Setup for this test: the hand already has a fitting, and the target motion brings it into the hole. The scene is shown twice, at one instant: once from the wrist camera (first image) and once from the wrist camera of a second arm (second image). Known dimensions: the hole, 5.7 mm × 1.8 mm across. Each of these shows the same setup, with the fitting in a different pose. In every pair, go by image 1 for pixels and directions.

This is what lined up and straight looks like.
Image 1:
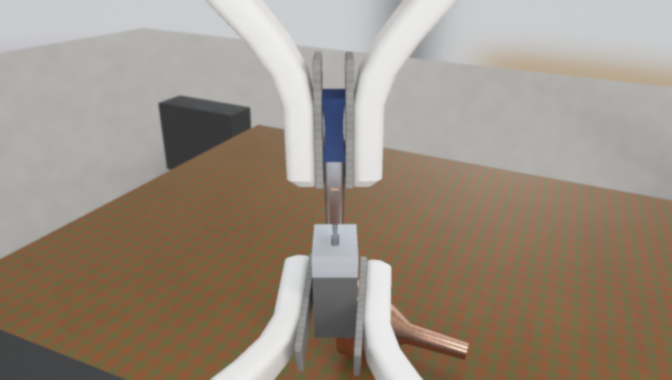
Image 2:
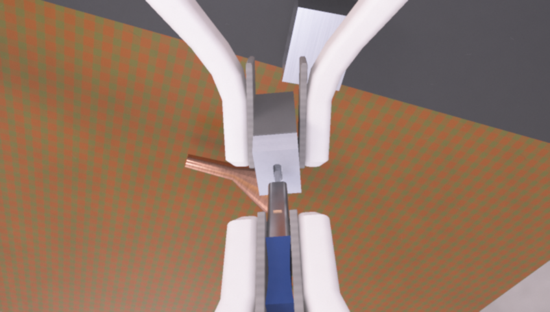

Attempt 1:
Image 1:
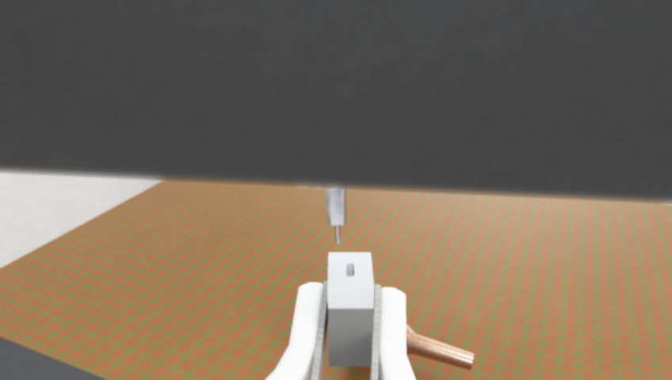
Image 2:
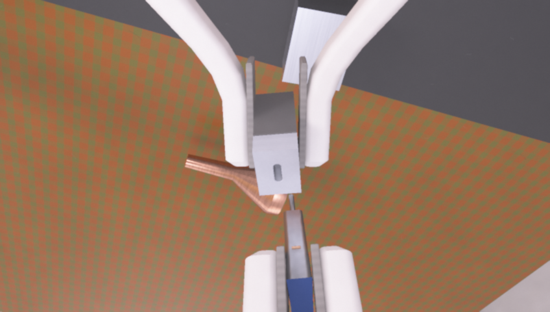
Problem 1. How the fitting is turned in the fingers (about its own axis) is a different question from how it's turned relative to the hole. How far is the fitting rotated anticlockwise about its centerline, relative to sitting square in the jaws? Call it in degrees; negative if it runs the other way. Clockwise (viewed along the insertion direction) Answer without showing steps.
0

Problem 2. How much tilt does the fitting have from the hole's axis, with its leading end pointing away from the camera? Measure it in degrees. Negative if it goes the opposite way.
-8

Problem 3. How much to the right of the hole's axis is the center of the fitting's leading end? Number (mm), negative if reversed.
-3
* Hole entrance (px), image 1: (350, 269)
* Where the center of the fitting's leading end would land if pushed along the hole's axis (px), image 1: (338, 266)
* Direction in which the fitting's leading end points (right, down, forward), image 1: [0.04, 0.95, 0.31]

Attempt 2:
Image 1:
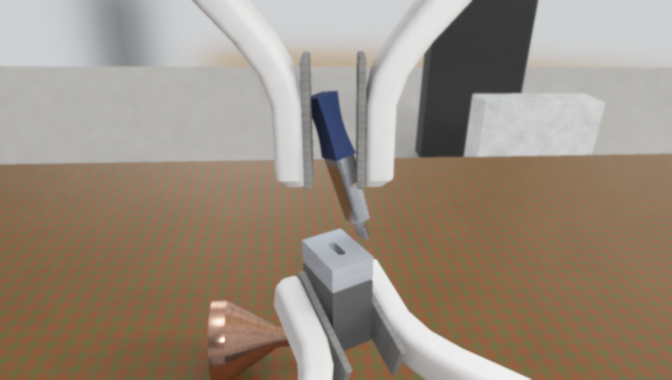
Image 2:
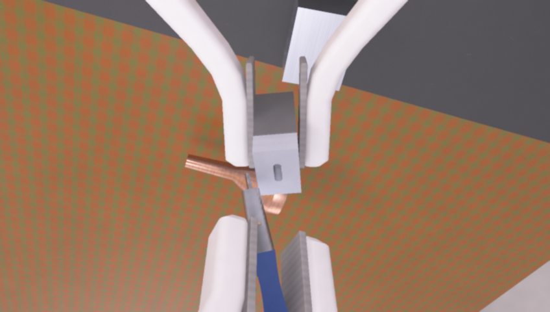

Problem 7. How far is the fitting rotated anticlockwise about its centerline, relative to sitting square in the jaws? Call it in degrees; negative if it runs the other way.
+28

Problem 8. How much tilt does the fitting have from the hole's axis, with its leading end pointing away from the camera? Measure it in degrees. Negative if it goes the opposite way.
-7

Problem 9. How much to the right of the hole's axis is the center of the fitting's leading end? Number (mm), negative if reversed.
+6
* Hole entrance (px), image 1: (336, 248)
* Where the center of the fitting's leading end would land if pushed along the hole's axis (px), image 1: (363, 239)
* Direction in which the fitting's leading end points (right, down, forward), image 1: [0.29, 0.91, 0.30]
